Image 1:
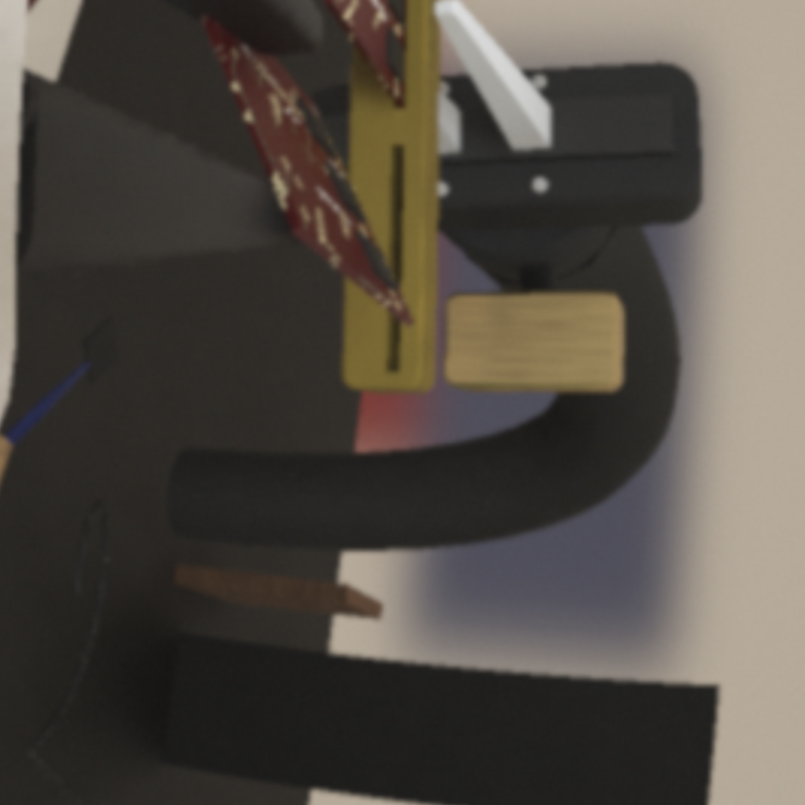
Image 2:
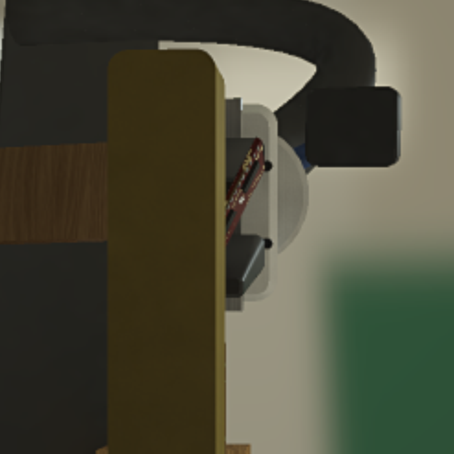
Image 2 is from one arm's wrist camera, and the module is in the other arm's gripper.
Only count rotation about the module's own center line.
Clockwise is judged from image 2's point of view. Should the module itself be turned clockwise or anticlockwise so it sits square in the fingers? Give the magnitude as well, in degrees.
Anticlockwise, 27°
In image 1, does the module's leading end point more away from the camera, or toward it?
Away
